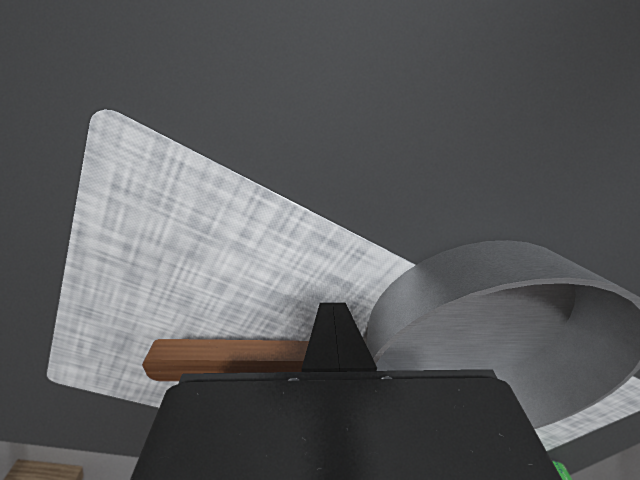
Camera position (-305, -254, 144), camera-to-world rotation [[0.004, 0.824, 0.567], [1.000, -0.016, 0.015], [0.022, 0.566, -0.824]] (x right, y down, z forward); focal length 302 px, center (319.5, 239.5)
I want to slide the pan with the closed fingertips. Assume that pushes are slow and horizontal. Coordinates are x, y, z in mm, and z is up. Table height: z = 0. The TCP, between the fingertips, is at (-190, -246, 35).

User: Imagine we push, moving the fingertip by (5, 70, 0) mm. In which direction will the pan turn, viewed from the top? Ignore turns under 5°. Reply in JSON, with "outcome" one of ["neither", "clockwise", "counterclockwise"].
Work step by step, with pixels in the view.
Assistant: The push goes from (332, 304) to (464, 308).
In the view, it goes mostly right.
The center of mass is at (464, 339). Projected to the push's height, it's at (477, 366).
The push's line passes above the center of mass.
Pushing right, above the center of mass, turns it clockwise.
Answer: {"outcome": "clockwise"}

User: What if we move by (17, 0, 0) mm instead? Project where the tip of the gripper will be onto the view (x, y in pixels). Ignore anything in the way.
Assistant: (331, 327)

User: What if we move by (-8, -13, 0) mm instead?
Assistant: (307, 293)

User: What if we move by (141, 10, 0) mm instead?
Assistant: (342, 431)
